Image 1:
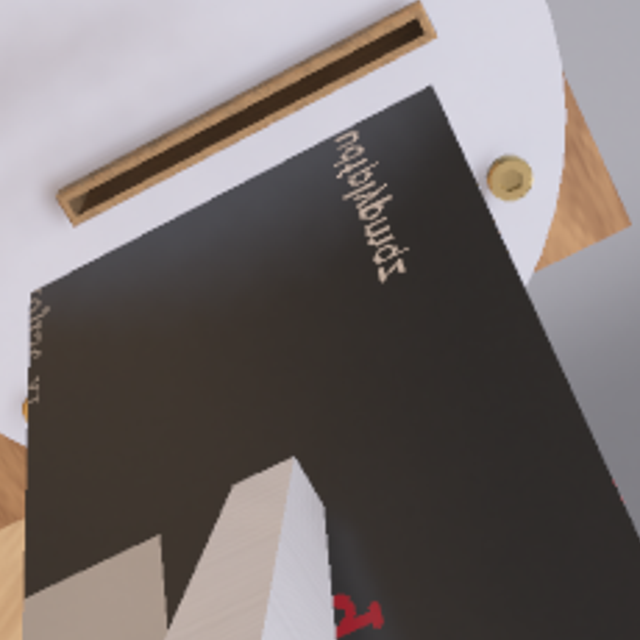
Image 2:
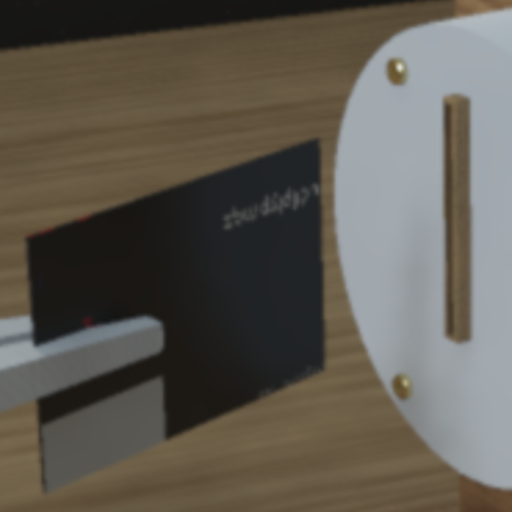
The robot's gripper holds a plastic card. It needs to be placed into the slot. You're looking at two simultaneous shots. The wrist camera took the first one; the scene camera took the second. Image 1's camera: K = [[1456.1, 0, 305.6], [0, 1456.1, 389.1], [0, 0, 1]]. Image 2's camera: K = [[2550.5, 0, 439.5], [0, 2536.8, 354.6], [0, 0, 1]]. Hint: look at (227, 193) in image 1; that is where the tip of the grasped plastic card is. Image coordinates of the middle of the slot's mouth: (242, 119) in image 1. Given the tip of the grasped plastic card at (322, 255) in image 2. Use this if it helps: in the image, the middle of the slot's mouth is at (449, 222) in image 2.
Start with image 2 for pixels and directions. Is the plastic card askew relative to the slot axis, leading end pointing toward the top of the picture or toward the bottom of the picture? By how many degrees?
6 degrees up
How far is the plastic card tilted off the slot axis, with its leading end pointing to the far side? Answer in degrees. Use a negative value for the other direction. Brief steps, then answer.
If it were straight, the plastic card would be seen about 59° from end-on
It's seen about 44° from end-on
Its rear end leans 59 - 44 = 15° to the near side, so its leading end points to the far side
Answer: +15
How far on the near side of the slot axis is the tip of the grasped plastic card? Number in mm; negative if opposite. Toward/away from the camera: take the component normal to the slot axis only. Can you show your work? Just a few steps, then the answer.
Image 2: leading end at (322, 255), slot at (449, 222)
Image 1: leading end at (227, 193), slot at (242, 119)
Let g be the gap along the axis, d the offset away from image 2's camera, and s the offset downward in image 2
s ≈ 0.7 mm
In image 2 it looks 28.9 mm out along the axis: 0.83 g + 0.55 d = 28.9
In image 1 it looks -0.3 mm across the axis (right is positive): -0.87 d - 0.49 s = -0.3
Solving: g = 34.9 mm, d = 0.0 mm
Answer: 0.0
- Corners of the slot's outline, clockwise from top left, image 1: (67, 201), (417, 17), (425, 34), (76, 216)
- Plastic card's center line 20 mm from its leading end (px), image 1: (244, 287)
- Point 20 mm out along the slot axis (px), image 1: (235, 156)
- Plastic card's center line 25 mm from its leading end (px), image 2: (245, 285)
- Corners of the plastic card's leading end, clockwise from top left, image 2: (317, 143), (320, 144), (326, 364), (323, 363)
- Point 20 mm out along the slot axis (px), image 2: (376, 239)
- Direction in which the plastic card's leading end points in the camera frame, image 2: [0.62, -0.29, 0.73]
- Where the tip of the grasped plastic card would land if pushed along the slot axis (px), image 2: (450, 225)
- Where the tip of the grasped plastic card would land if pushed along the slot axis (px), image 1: (239, 124)
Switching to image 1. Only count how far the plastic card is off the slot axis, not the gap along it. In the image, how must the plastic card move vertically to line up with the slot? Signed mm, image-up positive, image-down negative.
+0.6 mm
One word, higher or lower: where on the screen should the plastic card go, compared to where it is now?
higher
